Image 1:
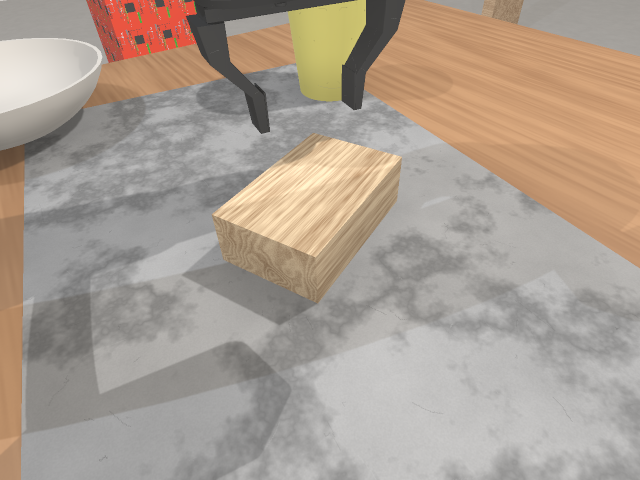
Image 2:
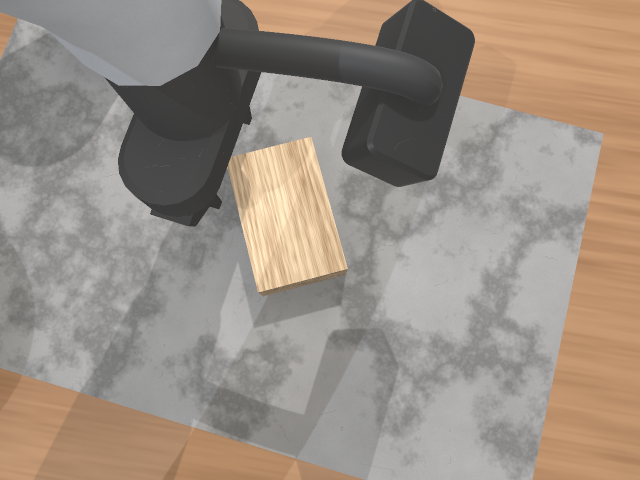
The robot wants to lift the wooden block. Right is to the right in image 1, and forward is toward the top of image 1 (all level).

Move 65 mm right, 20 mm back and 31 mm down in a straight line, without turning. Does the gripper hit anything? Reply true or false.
true
